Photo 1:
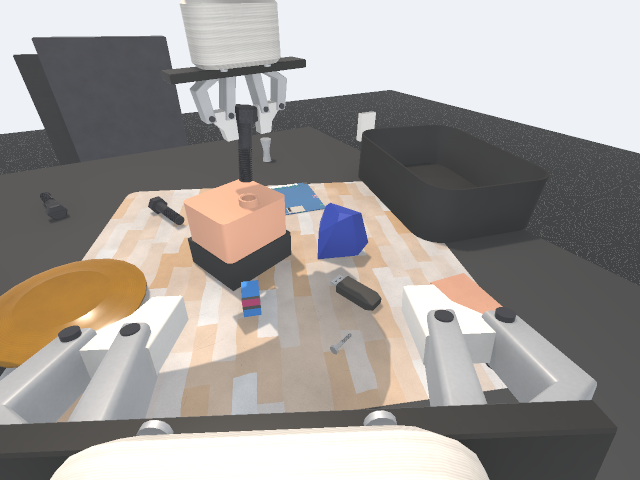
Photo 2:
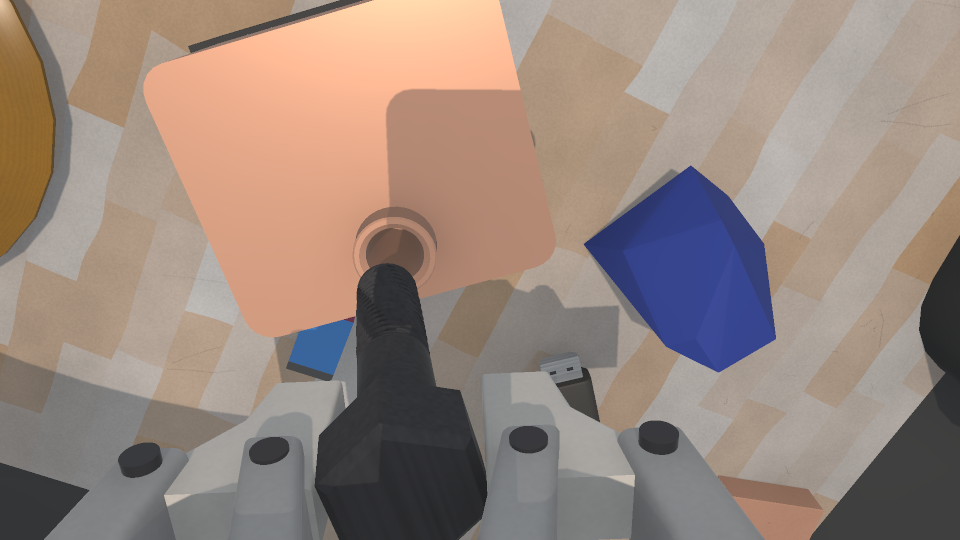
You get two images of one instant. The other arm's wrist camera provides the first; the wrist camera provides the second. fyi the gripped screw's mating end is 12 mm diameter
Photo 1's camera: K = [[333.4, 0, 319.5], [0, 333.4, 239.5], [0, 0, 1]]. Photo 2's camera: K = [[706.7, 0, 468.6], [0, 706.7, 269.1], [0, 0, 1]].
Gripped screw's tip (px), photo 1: (245, 180)
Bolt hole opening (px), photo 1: (248, 196)
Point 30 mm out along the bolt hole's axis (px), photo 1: (244, 165)
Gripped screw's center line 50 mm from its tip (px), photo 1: (244, 121)
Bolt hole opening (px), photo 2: (394, 257)
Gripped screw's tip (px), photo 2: (386, 289)
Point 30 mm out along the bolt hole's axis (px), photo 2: (387, 320)
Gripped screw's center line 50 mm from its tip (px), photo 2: (402, 441)
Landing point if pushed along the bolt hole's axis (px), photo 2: (391, 258)
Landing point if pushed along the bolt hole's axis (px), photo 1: (247, 197)
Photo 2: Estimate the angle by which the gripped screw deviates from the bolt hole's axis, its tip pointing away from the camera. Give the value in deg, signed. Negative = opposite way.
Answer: 2
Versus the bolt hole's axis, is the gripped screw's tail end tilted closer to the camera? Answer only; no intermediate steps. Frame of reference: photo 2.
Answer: Yes
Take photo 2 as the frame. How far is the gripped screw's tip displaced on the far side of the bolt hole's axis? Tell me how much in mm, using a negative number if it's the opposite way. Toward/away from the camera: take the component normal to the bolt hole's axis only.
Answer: 0.3
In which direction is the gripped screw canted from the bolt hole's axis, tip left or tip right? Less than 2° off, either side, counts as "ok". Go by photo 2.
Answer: Left
